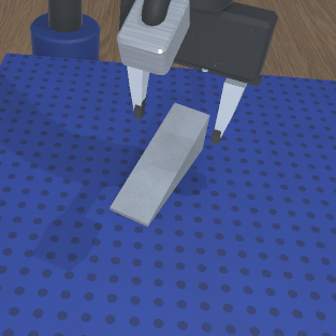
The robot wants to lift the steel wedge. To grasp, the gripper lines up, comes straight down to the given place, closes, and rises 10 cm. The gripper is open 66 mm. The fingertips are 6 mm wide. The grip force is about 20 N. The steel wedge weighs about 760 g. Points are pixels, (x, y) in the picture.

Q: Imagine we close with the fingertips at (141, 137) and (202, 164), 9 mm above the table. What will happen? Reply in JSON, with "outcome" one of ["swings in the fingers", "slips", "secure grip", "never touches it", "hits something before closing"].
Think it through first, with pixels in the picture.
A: Way in: clear.
The fingers overlap it by 26 mm from their tips.
Width at the pads: 36 mm
Once gripped, the pads press on it about 5° from head-on.
Weight: about 760 g
Center of mass: (169, 155), 13 mm horizontally from the middle of where it's gripped
The pads can hold that.
Answer: {"outcome": "secure grip"}
